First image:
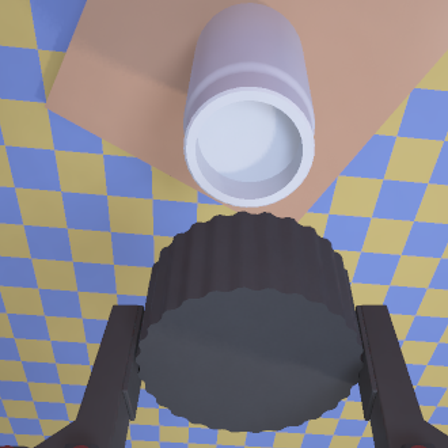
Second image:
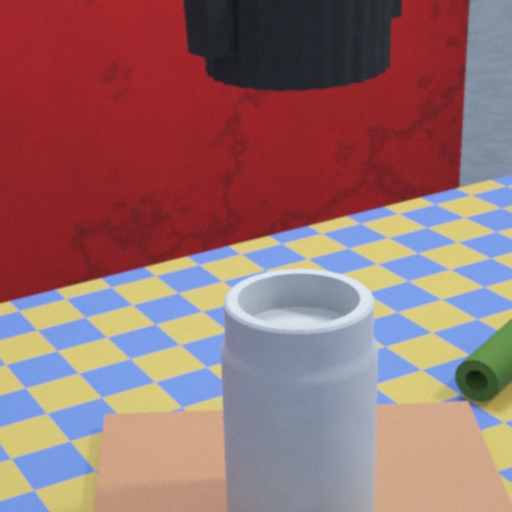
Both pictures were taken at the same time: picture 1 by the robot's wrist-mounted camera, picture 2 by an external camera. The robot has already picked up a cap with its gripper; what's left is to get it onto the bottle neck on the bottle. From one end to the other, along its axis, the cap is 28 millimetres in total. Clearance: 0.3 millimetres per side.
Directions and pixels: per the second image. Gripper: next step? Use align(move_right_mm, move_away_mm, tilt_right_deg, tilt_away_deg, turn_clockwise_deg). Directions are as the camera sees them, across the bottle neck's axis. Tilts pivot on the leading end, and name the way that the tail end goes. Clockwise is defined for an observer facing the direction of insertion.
align(0.0, 0.0, 0, 0, 0)
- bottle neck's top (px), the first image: (249, 153)
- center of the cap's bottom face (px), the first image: (249, 294)
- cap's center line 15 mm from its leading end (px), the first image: (249, 333)
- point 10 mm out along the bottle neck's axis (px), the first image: (249, 167)
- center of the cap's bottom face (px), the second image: (296, 66)
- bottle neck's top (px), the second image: (298, 297)
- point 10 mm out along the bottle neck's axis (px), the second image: (298, 270)
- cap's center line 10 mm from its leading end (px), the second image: (296, 34)
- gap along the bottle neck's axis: 7.88 cm
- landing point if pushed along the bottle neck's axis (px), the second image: (298, 297)
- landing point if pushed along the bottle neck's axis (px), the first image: (249, 153)
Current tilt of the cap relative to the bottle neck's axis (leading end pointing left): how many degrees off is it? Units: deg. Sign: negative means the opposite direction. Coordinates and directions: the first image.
0
